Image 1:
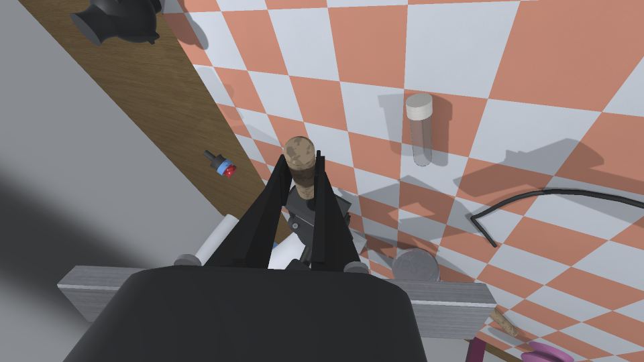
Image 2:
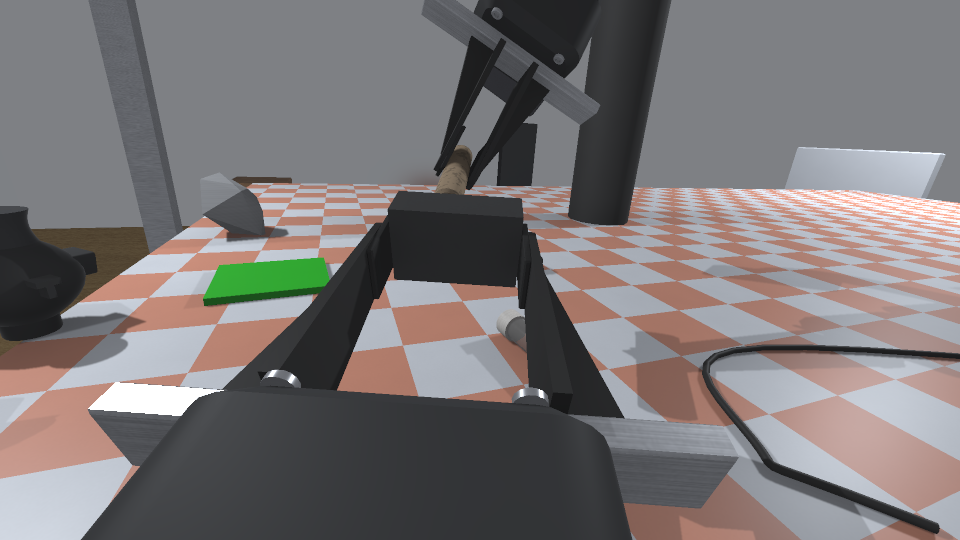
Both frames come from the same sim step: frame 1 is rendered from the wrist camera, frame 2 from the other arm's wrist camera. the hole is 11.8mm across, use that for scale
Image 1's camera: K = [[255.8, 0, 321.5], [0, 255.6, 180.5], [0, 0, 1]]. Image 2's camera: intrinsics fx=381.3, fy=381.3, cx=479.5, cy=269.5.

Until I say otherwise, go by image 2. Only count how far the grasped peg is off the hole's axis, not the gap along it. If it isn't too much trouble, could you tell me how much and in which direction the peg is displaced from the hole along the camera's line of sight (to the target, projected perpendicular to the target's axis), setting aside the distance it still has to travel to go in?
1.6 mm away from the camera
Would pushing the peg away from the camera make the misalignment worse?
Yes
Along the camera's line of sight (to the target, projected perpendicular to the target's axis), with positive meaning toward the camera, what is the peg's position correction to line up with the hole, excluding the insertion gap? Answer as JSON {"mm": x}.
{"mm": 1.6}
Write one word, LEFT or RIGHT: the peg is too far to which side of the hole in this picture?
LEFT
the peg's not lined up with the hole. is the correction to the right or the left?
to the right
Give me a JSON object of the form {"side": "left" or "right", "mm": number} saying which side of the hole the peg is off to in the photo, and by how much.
{"side": "left", "mm": 4.7}
